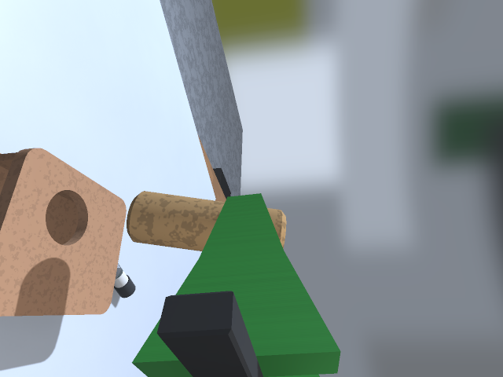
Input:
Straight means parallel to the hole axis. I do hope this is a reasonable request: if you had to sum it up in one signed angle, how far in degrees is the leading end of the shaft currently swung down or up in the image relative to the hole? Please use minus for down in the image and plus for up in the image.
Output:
+11°
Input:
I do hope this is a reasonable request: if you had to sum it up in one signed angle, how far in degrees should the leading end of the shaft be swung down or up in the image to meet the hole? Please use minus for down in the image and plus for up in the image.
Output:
-11°
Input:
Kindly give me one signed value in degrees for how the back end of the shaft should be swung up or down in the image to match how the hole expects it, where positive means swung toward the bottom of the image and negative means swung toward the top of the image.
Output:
-11°
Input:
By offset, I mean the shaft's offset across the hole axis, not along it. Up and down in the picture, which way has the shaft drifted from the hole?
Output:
Down
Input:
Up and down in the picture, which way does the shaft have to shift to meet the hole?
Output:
Up
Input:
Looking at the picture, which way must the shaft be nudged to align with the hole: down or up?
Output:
Up
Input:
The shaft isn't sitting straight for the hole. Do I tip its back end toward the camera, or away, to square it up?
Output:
Toward
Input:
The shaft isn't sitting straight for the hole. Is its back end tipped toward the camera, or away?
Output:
Away
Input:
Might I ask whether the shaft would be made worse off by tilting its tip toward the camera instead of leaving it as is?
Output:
Yes
